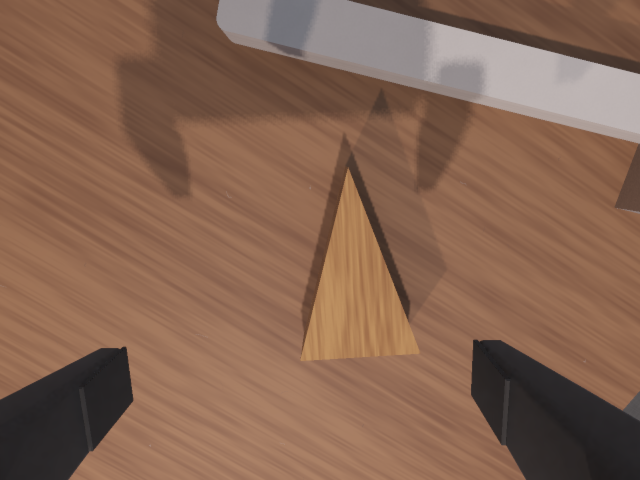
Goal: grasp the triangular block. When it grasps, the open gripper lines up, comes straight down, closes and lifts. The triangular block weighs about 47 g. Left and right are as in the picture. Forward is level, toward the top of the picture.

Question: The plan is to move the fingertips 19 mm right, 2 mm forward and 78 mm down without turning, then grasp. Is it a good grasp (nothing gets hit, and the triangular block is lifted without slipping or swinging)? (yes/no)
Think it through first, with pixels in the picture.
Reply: Open fingertips: (246, 286) and (456, 281)
Their height above the table: 23 mm
Way in: clear.
The fingers overlap it by 9 mm from their tips.
Width at the pads: 40 mm
Once gripped, the pads press on it about 20° from head-on.
Weight: about 47 g
Center of mass: (354, 287), 4 mm horizontally from the middle of where it's gripped
The pads can hold that.
Answer: yes

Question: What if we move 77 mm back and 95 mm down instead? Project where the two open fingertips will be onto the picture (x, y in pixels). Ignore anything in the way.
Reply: (223, 412) and (402, 409)

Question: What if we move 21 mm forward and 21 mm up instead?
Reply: (79, 340) and (510, 331)

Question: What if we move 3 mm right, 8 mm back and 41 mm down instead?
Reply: (190, 337) and (442, 332)

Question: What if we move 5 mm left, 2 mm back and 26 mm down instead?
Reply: (150, 340) and (430, 334)

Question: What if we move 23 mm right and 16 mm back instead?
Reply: (209, 421) and (544, 416)

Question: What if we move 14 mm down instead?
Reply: (150, 352) and (457, 346)

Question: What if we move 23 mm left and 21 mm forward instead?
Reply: (44, 306) and (394, 297)

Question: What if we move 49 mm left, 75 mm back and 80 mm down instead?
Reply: (122, 425) and (312, 422)
